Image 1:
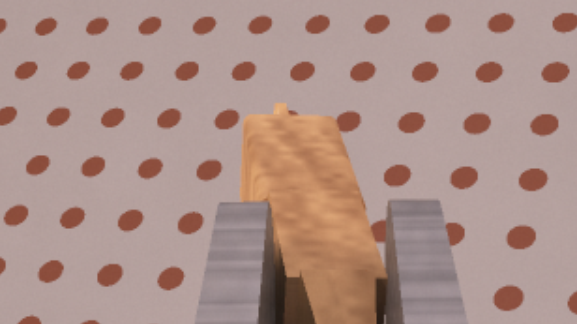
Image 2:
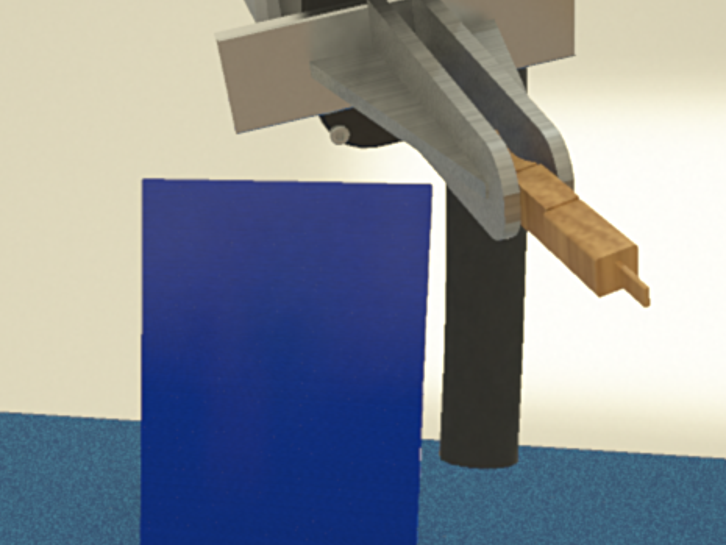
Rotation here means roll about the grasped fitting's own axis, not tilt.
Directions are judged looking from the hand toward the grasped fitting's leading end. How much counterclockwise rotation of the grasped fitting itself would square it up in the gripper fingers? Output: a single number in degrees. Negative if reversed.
5
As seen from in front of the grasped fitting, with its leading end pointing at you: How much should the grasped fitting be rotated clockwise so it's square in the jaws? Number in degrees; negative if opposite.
5
